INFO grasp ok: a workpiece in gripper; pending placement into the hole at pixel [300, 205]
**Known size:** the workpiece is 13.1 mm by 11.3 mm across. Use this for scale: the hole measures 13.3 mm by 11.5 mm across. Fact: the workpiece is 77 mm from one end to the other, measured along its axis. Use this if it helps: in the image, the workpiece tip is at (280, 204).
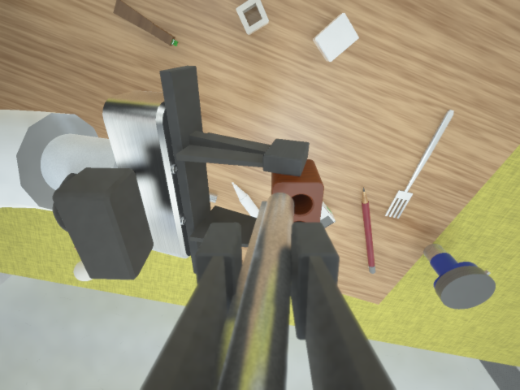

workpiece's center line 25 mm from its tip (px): (275, 238)
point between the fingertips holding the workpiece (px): (266, 258)
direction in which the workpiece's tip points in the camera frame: [0.15, -0.40, 0.91]
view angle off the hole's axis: 34.5°
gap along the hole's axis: 1.21 cm
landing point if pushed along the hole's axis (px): (278, 189)
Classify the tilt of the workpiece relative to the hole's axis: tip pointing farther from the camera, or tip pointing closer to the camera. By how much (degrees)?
8.3° farther
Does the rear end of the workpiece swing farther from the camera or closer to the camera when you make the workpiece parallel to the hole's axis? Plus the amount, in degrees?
8.3° farther
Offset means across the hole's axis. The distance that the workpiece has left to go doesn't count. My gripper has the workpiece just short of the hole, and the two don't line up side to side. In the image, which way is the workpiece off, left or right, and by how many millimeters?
Left, 8.4 mm
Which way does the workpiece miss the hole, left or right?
left
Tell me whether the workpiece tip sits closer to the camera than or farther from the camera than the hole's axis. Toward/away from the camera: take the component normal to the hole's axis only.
closer
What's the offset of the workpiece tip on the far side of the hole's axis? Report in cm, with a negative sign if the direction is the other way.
-1.03
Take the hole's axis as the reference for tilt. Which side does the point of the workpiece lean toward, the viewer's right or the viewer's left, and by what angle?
The viewer's right, 5.6°
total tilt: 10.0°
